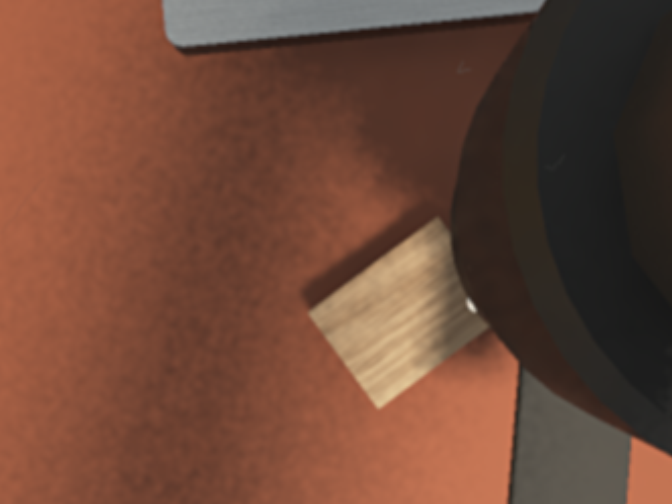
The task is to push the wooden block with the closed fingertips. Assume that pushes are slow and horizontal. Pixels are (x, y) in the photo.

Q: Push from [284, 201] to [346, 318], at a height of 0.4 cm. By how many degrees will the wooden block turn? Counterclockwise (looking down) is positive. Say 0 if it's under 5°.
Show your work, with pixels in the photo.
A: In the photo, it goes mostly down.
The center of mass is at [406, 311].
The push's line passes left of the center of mass.
Pushing down, left of the center of mass, turns it counterclockwise.
Answer: 31
